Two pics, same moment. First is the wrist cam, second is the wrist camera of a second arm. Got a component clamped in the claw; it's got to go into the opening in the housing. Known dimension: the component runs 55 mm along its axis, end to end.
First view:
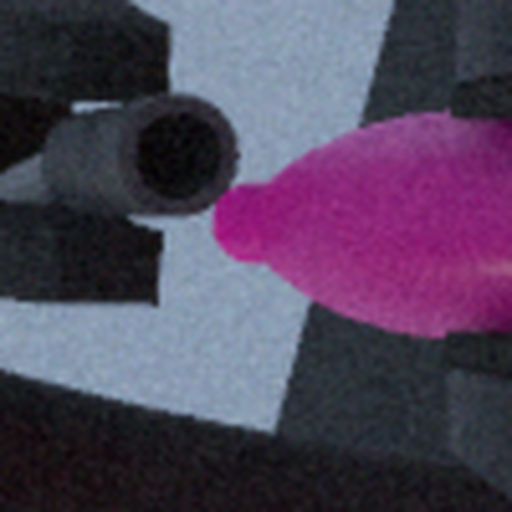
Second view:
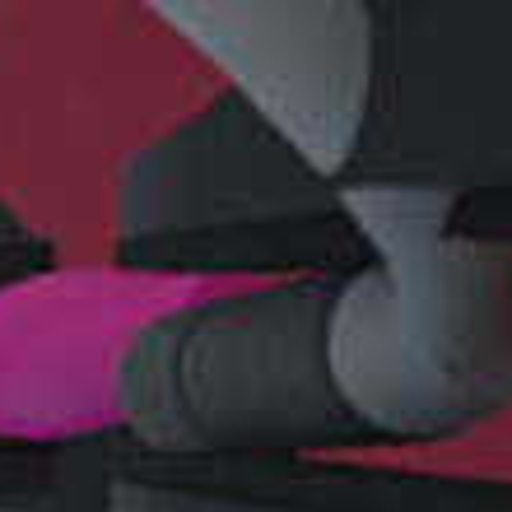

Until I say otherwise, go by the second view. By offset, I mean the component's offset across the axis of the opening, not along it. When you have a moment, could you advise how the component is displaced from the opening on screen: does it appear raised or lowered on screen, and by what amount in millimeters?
Raised, 3.8 mm
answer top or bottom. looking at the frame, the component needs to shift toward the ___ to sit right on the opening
bottom
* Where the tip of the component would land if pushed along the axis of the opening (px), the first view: (233, 222)
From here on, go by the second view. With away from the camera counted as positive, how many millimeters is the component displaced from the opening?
5.1 mm
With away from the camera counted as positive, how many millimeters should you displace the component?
-5.1 mm
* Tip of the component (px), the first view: (250, 222)
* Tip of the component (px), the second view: (233, 311)
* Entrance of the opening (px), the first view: (178, 155)
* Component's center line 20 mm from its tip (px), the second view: (105, 342)
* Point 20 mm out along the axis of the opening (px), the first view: (276, 146)
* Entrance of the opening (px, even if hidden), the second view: (192, 384)
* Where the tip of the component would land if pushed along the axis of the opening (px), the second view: (260, 305)
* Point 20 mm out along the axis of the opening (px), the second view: (67, 404)
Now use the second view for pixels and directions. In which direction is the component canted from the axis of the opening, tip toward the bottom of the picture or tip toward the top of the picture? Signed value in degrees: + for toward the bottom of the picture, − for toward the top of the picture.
0.0
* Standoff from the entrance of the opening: 3.6 mm
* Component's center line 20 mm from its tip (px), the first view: (362, 223)
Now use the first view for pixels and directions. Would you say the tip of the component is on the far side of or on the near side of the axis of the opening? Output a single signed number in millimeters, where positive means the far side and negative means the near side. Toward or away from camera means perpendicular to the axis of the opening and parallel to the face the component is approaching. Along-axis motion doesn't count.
3.9
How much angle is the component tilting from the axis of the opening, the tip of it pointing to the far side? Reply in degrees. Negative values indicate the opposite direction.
0.0
